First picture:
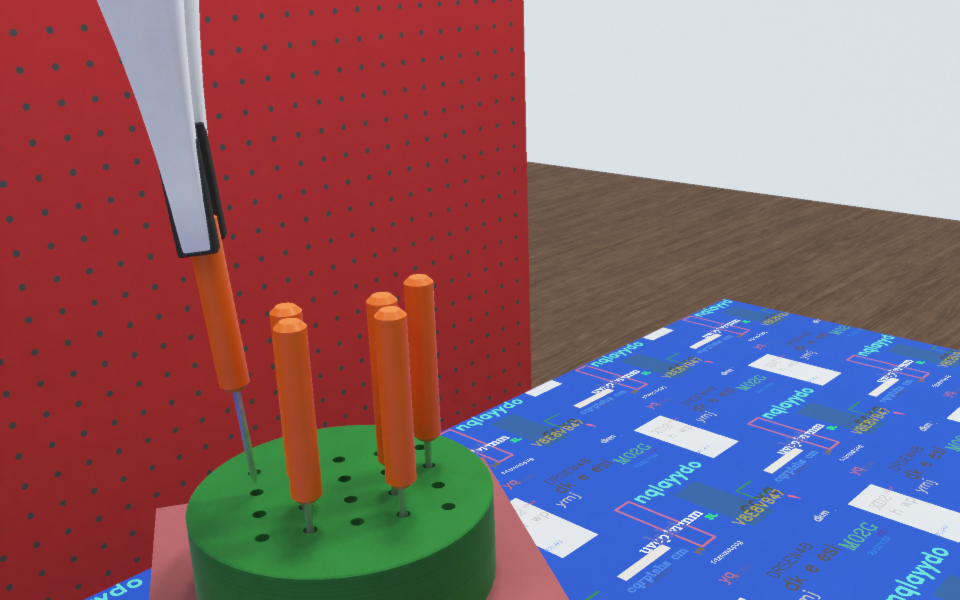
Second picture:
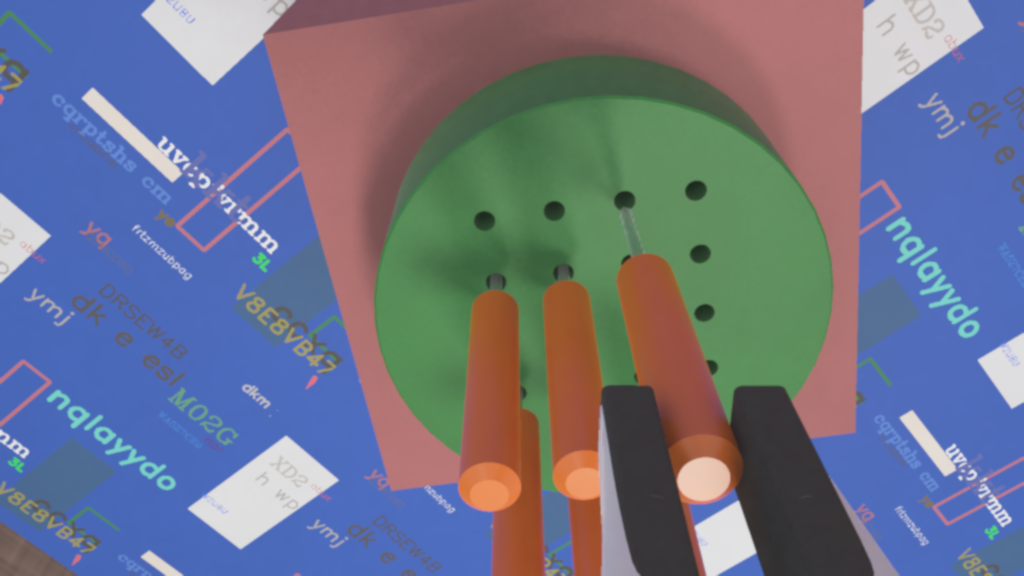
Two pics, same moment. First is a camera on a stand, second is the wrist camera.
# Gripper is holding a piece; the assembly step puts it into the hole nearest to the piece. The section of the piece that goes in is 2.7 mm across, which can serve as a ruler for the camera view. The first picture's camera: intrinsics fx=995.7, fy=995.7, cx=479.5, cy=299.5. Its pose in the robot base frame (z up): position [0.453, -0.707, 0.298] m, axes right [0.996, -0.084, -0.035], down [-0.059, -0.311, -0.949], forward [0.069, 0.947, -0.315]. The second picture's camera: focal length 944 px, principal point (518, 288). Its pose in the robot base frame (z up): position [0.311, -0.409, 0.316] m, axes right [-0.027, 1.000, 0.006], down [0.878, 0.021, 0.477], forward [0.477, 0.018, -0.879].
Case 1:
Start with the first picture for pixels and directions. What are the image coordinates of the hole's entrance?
(256, 492)

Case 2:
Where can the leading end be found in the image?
(255, 484)

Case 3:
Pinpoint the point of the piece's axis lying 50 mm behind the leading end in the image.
(229, 356)

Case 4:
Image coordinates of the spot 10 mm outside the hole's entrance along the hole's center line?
(253, 467)

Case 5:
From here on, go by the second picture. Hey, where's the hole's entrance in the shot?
(624, 200)

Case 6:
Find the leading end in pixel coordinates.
(623, 207)

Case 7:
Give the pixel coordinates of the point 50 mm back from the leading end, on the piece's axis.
(652, 304)

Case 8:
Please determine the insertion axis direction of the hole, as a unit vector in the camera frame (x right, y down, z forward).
[-0.01, -0.48, 0.88]

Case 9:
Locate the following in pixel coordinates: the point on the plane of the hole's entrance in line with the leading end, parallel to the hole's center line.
(622, 200)

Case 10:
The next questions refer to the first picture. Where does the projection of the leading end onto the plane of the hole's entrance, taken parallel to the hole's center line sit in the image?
(256, 493)

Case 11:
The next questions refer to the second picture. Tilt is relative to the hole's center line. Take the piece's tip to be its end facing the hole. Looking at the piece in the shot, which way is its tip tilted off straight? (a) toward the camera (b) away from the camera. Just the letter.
b

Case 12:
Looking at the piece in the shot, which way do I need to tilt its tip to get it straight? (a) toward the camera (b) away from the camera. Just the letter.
a

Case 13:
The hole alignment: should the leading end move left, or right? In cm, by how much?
Right, 0.06 cm

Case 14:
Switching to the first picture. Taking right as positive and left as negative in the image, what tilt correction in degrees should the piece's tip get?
-4°
